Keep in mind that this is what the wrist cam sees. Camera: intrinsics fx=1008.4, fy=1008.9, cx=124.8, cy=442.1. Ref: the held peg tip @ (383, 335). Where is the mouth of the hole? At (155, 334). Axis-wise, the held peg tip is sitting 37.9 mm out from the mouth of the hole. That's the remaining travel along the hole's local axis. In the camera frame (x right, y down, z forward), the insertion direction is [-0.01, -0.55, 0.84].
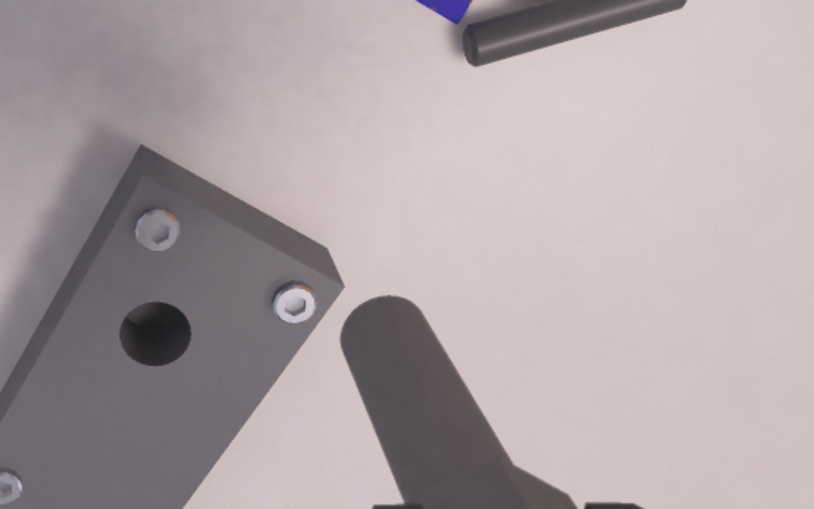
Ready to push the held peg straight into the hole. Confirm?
No. Shift the held peg 28.1 mm to the left and 11.9 mm away from the viewer. Then guide it straight in.

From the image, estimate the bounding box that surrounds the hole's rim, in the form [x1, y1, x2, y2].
[119, 302, 191, 366]

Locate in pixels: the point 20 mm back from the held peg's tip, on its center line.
(429, 427)

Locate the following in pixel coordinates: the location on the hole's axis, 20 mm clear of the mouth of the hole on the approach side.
(160, 402)

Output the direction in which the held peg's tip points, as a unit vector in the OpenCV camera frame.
[0.00, -0.52, 0.85]

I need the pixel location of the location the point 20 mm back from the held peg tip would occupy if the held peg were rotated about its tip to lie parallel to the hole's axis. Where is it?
(430, 432)
